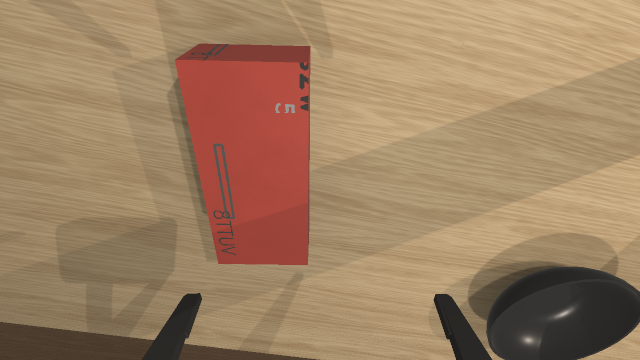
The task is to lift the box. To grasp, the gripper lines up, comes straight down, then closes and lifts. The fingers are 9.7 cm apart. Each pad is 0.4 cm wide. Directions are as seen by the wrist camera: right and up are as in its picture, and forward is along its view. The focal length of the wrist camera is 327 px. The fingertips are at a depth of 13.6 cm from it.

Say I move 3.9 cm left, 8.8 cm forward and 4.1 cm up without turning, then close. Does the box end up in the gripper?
Yes.

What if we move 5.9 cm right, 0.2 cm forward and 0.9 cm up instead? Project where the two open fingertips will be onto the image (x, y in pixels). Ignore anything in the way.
[343, 273] and [573, 274]

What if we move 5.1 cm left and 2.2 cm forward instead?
[114, 279] and [314, 280]

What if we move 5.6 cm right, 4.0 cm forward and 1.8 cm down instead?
[332, 303] and [511, 304]

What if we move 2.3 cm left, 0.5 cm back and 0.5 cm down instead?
[138, 312] and [380, 312]
